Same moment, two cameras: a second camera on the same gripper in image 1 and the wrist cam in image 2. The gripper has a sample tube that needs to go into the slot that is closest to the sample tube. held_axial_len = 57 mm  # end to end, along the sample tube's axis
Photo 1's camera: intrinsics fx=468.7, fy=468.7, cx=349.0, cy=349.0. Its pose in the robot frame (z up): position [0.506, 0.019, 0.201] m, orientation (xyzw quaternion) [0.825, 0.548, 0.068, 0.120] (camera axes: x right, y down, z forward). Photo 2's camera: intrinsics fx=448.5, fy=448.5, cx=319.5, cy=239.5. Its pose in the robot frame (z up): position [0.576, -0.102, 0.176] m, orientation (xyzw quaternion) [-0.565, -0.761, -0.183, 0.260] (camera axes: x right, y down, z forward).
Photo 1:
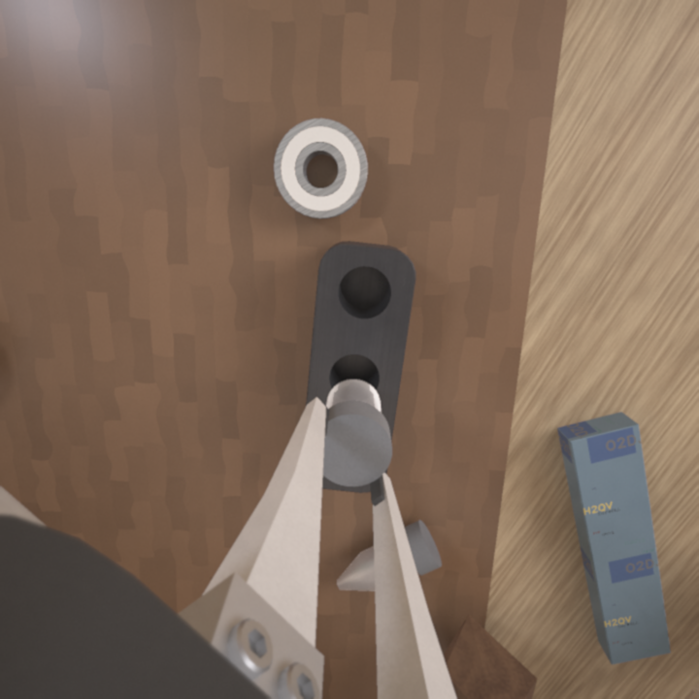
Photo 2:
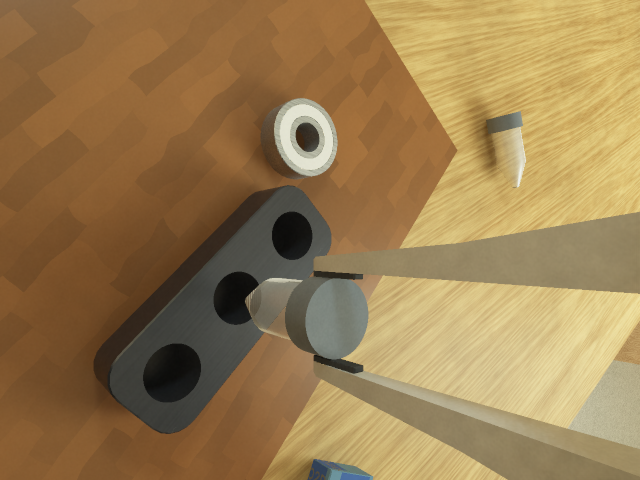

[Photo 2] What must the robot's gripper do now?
It's lined up and straight, so guide it straight in.
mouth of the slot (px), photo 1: (354, 378)
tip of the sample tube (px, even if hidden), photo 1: (353, 387)
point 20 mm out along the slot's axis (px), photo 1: (354, 394)
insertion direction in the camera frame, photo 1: [0.02, -0.27, 0.96]
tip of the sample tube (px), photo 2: (250, 300)
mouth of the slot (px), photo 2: (238, 298)
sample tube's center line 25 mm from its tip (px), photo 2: (283, 307)
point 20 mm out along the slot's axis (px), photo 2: (261, 302)
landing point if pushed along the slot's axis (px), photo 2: (237, 298)
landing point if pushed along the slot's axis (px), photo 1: (354, 378)
